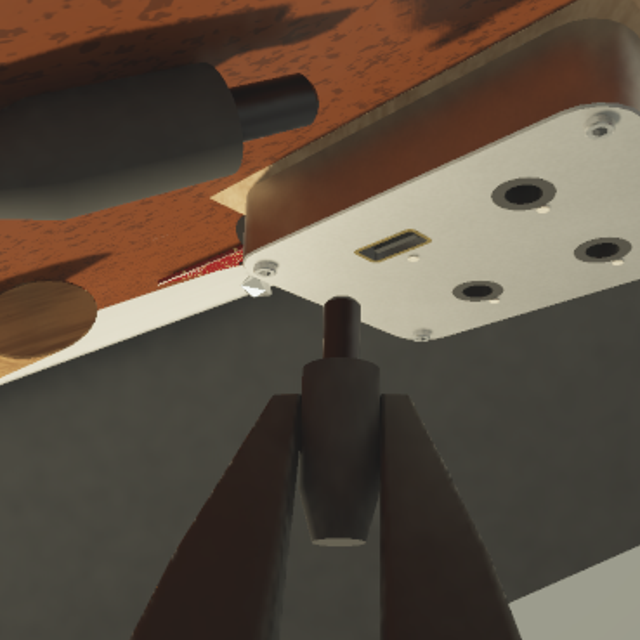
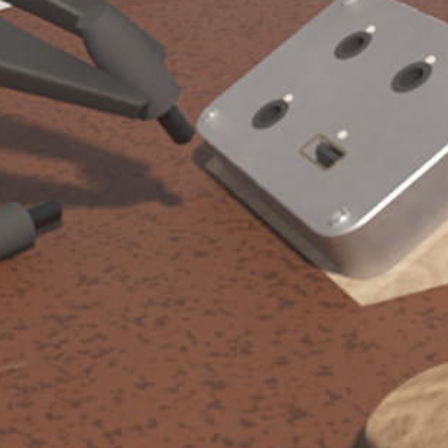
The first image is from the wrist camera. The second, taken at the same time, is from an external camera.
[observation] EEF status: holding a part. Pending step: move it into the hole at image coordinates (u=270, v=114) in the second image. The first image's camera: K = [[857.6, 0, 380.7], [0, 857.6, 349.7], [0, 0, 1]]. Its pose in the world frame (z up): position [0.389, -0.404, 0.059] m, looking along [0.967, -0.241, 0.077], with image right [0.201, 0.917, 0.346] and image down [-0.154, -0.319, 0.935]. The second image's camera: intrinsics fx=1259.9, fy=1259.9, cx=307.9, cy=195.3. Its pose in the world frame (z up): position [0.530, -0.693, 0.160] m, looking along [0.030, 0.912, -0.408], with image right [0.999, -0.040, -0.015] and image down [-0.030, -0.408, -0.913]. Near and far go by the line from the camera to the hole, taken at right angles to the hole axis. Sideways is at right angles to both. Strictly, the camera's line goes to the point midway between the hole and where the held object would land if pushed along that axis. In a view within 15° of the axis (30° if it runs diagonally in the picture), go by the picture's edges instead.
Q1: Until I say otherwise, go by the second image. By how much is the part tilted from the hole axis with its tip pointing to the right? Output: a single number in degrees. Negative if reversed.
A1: +1

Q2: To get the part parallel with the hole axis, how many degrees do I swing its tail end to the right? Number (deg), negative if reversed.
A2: +1

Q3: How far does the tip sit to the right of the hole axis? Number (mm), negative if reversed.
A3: -18.7

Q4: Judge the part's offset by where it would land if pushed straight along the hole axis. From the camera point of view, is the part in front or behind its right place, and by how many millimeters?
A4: In front, 22.0 mm

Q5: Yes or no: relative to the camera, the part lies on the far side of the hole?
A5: No
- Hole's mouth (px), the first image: x=523, y=194
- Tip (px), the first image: x=342, y=300
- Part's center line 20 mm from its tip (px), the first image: x=340, y=431
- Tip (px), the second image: x=186, y=138
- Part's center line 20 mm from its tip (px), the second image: x=134, y=71
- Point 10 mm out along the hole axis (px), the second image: x=249, y=84
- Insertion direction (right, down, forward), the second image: [0.48, 0.68, 0.56]
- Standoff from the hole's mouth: 20.0 mm
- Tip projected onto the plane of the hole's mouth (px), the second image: x=234, y=200
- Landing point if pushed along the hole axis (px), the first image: x=344, y=183
